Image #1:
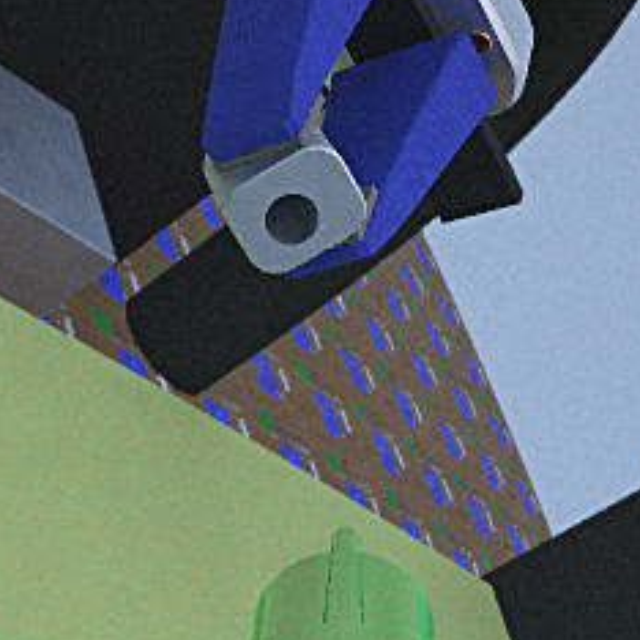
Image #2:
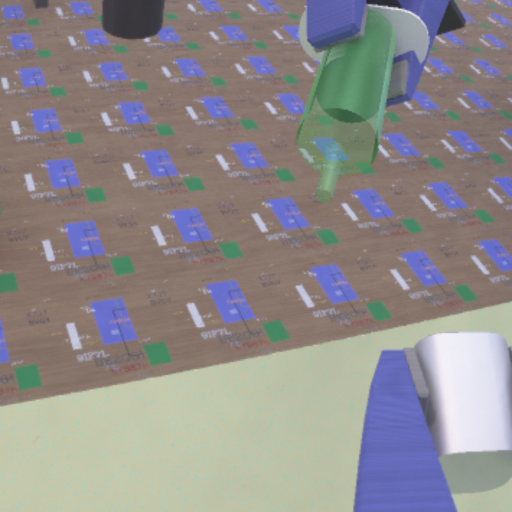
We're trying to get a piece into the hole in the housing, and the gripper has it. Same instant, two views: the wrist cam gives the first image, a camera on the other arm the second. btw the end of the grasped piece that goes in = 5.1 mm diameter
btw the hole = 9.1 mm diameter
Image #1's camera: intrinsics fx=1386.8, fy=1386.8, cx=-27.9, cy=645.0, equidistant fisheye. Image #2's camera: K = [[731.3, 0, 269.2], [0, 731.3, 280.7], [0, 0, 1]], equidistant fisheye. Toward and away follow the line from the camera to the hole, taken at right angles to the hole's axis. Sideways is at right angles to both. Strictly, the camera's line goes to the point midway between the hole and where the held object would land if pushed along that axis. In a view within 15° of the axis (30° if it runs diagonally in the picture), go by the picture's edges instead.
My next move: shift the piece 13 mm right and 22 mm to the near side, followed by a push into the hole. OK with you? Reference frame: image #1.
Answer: No. Swing the piece's back end 10° right and 11° to the far side, pivoting on its tip. Then make that move, and guide it straight in.
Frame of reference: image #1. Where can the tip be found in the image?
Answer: (346, 539)
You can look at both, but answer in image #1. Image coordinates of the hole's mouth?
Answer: (292, 219)
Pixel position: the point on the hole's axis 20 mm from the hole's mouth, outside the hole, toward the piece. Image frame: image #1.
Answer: (319, 267)
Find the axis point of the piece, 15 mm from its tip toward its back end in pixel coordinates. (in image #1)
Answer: (344, 595)
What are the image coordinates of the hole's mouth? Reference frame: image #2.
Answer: (447, 363)
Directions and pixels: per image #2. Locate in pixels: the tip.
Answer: (323, 196)
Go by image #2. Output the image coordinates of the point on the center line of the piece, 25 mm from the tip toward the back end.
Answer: (337, 140)
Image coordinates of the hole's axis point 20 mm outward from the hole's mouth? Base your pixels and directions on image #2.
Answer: (435, 277)
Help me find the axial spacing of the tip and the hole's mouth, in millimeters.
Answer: 55
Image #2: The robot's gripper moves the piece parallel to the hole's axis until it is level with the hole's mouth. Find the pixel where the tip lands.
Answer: (335, 400)
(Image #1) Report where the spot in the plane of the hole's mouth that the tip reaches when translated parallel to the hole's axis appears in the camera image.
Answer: (272, 357)
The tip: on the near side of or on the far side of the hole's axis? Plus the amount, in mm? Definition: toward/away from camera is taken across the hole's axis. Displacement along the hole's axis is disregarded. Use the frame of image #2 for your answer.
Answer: 11 mm to the far side
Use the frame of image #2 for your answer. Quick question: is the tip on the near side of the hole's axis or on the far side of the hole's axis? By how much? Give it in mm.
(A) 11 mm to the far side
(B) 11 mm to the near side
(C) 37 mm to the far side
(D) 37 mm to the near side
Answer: A
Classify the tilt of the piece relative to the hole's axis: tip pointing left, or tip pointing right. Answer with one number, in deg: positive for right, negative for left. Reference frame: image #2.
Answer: -10
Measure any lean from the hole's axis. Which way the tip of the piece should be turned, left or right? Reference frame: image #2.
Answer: It should be turned to the right.
